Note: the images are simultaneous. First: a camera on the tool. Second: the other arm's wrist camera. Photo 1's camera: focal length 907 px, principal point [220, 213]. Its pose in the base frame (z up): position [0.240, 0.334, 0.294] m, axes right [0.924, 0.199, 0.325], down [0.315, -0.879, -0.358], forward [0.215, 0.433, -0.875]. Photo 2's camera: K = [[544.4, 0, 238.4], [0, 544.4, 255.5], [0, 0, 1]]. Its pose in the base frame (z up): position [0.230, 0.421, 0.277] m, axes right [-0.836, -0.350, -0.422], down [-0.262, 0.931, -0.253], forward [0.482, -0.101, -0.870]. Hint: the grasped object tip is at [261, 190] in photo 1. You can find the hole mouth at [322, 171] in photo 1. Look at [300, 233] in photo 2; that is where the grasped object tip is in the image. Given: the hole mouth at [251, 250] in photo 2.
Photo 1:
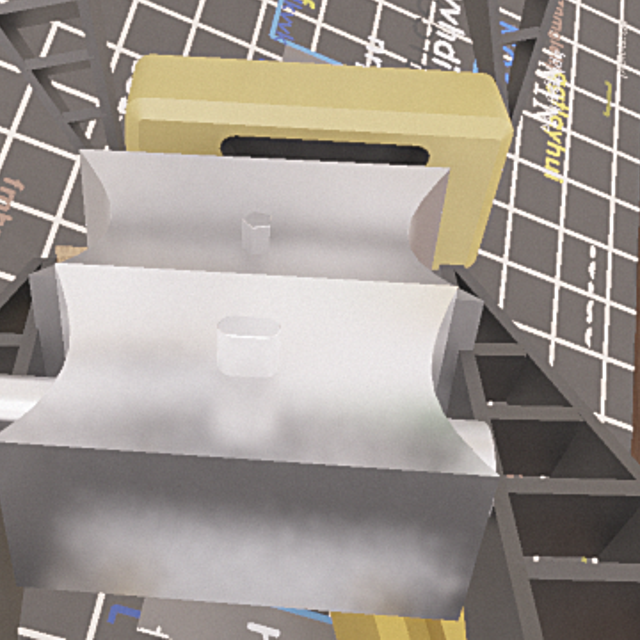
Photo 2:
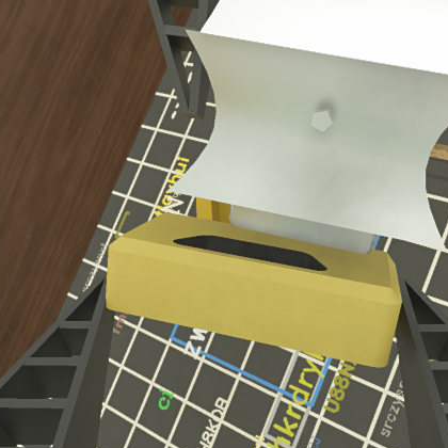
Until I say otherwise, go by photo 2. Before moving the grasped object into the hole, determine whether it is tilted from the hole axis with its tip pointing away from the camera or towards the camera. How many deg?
5 degrees away
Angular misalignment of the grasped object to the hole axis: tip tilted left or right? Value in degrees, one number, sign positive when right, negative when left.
-2
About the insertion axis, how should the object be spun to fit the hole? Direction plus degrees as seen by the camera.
CW 2°
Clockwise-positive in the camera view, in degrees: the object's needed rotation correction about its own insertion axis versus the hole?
2°
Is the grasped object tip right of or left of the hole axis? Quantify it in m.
0.0097 m right
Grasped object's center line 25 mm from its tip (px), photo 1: [254, 291]
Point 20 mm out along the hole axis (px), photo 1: [329, 253]
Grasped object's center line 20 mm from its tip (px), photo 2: [320, 139]
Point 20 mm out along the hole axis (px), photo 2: [264, 157]
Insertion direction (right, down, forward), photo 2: [-0.13, 0.95, 0.29]
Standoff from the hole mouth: 0.0053 m
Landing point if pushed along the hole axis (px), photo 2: [296, 257]
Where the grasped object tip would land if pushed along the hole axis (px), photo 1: [261, 169]
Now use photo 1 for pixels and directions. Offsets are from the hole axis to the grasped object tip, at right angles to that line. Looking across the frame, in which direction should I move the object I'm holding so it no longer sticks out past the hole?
To the right.
